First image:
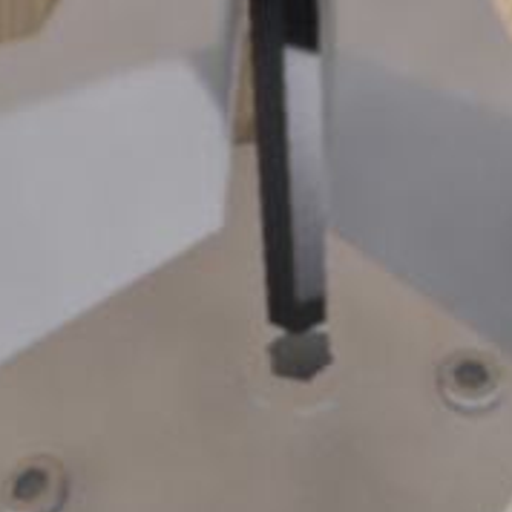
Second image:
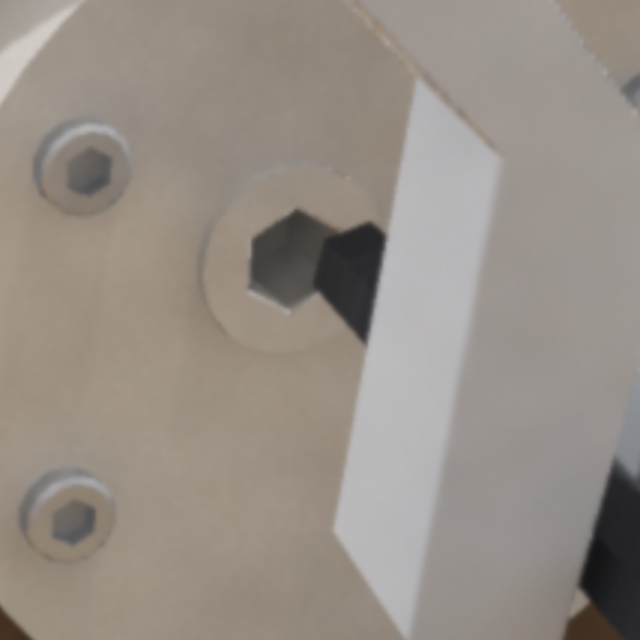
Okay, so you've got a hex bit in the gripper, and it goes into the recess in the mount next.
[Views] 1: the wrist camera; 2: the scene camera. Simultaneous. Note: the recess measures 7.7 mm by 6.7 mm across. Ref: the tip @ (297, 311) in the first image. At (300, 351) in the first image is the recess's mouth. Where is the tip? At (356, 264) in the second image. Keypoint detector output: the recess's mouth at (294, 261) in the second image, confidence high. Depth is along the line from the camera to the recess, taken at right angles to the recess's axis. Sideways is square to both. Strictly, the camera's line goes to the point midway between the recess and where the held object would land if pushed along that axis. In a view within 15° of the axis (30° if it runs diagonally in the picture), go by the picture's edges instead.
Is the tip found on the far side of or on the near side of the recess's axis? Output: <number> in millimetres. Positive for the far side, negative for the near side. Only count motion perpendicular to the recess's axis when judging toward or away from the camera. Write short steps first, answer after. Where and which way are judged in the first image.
The first image: tip at (297, 311), recess at (300, 351)
The second image: tip at (356, 264), recess at (294, 261)
Let g be the gap along the axis, d the offset away from the first image's camera, and s the offset to the right in the first image
s ≈ 0.5 mm
In the first image it looks 3.6 mm out along the axis: 0.64 g + 0.77 d = 3.6
In the second image it looks -2.4 mm across the axis (down is positive): 0.78 d + 0.62 s = -2.4
Solving: g = 9.8 mm, d = -3.5 mm
Answer: -3.5
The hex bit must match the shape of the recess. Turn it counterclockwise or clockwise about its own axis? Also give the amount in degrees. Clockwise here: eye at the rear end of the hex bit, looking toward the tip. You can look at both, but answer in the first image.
Counterclockwise, 10°
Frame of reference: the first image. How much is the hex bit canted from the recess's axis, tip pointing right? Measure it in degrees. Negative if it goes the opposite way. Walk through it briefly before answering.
Tip at (297, 311)
30 mm back along its center line: (285, 57)
If it were straight, that would be at (252, 68)
The difference has a component of 34.6 px right
At about 11.58 px/mm, that's 34.6 / 11.58 = 3.0 mm
Its rear end leans asin(3.0 / 30) = 6° that way, so its tip points left
Answer: -6
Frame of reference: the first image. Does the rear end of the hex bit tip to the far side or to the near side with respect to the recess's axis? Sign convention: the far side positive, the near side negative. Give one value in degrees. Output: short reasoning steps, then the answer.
If it were straight, the hex bit would be seen about 42° from end-on
It's seen about 43° from end-on
Its rear end leans 43 - 42 = 1° to the far side, so its tip points to the near side
Answer: 1
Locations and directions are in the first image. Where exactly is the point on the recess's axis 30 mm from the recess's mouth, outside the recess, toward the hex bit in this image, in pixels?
(260, 135)
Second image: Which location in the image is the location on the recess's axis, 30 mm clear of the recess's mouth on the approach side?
(500, 428)
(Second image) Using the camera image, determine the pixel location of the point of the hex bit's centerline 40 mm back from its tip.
(604, 533)
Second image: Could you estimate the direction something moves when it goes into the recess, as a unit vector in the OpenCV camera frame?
[-0.29, -0.29, 0.91]
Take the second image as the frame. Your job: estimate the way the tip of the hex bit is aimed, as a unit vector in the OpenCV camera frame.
[-0.19, -0.32, 0.93]
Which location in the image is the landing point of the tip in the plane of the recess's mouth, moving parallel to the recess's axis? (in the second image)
(293, 215)
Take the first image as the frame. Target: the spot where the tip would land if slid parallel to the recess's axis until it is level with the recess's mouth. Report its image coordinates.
(309, 377)
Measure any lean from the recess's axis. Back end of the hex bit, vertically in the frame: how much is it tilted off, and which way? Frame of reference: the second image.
5°, down
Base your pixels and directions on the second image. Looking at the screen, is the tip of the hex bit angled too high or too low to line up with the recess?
Too high
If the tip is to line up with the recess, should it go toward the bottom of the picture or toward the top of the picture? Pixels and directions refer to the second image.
Down
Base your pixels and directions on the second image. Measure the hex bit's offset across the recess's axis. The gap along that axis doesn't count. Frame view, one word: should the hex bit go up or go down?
down
